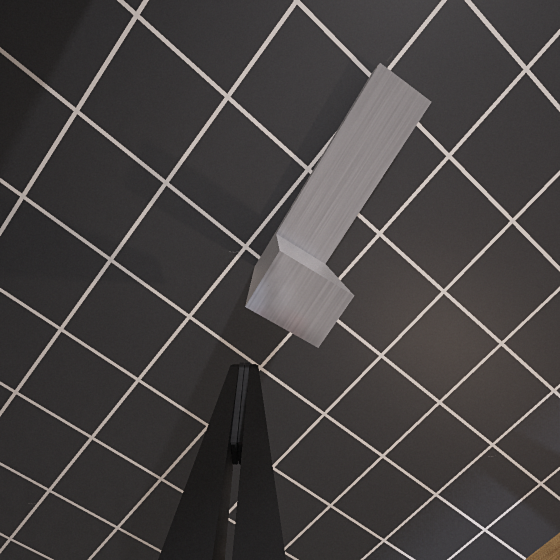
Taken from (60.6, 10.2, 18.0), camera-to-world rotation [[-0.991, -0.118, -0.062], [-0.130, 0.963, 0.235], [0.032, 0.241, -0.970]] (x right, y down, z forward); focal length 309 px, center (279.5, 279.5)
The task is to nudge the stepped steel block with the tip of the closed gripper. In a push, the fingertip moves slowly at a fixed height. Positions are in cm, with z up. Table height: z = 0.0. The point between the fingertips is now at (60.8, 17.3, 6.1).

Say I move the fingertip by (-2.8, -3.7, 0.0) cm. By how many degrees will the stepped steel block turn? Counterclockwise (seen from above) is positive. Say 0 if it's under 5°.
12

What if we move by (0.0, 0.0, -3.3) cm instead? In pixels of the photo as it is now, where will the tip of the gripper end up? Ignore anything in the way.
(250, 339)

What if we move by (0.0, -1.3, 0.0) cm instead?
(248, 345)

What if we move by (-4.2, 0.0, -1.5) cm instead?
(333, 364)

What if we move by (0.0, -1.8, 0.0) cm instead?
(249, 334)

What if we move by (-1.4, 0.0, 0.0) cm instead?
(278, 375)

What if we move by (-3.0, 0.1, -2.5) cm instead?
(306, 354)

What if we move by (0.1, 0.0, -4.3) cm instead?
(249, 331)
